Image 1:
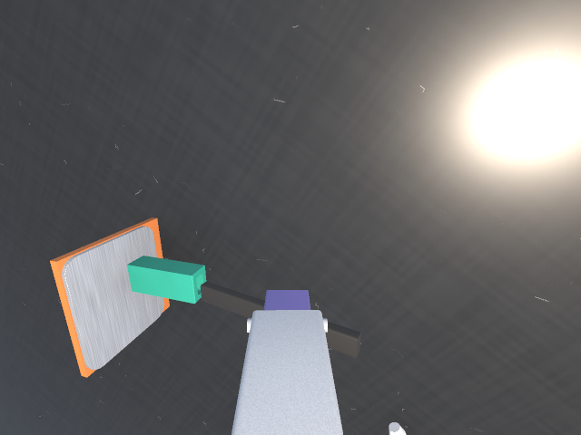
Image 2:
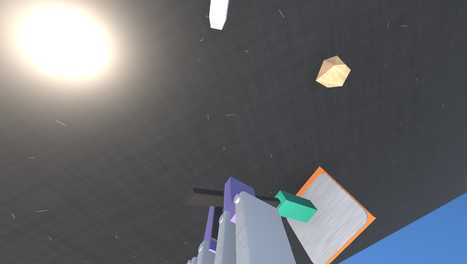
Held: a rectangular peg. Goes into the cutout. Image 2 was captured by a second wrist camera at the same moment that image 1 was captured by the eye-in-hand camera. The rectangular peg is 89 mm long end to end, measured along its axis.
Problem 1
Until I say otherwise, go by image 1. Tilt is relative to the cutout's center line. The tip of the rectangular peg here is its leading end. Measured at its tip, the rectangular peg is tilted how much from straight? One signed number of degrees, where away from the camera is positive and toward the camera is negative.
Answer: +10°

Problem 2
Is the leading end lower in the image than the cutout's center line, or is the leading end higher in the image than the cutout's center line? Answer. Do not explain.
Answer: Lower

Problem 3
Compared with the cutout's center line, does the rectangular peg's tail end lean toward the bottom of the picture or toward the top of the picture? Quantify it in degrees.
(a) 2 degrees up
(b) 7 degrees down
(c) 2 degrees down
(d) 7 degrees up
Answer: b

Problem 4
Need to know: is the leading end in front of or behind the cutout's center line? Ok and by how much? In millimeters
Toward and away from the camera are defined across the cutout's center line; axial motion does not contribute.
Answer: In front, 3 mm

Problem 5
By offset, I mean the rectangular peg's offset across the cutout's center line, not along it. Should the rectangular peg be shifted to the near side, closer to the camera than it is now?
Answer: No
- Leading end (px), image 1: (204, 291)
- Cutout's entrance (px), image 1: (200, 284)
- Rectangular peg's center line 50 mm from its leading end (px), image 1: (280, 317)
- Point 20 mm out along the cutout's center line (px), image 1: (231, 289)
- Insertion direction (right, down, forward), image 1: [-0.96, -0.09, 0.28]
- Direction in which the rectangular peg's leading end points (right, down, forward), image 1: [-0.88, -0.15, 0.45]
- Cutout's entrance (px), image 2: (277, 201)
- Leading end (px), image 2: (275, 203)
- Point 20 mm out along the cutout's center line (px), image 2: (261, 197)
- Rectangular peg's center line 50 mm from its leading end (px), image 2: (235, 200)
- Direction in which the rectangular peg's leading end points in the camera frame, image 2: [0.74, 0.28, 0.61]
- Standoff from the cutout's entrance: 6 mm
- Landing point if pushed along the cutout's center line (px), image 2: (280, 205)
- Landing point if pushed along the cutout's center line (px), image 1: (195, 289)
